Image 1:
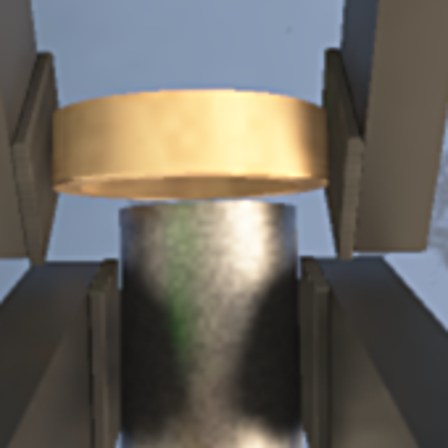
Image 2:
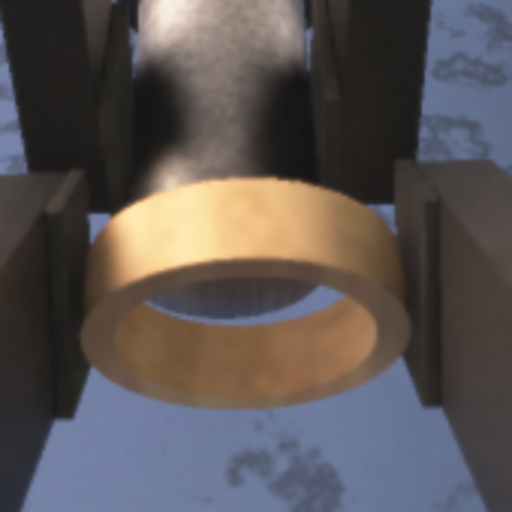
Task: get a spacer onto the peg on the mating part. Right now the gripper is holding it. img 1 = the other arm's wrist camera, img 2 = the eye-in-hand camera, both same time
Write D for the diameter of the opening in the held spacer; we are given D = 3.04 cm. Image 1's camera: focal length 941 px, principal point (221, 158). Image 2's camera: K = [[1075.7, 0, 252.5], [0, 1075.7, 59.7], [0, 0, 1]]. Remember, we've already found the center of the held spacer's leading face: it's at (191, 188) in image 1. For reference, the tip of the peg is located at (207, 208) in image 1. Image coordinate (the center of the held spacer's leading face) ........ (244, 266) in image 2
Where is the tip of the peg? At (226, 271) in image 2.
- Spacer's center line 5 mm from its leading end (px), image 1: (190, 152)
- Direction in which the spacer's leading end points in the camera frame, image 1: [0.02, 0.99, -0.13]
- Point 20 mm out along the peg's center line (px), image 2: (228, 424)
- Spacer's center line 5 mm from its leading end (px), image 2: (245, 303)
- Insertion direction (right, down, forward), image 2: [-0.03, -0.75, 0.66]
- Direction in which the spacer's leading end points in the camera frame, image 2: [-0.03, -0.75, 0.66]
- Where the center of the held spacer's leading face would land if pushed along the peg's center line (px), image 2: (243, 249)
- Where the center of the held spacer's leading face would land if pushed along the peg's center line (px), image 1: (191, 206)
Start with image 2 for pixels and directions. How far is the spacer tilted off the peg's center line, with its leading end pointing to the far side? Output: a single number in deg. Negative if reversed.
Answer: 0
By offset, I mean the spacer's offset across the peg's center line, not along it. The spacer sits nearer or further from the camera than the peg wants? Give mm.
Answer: Nearer, 5.2 mm.
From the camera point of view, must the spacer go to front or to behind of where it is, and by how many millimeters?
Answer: To behind, 5.2 mm
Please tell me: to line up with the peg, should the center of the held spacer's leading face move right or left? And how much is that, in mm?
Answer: 2.2 mm left
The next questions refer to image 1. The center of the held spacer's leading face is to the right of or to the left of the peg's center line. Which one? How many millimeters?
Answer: 2.3 mm left
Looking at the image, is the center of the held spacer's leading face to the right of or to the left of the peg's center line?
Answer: Left
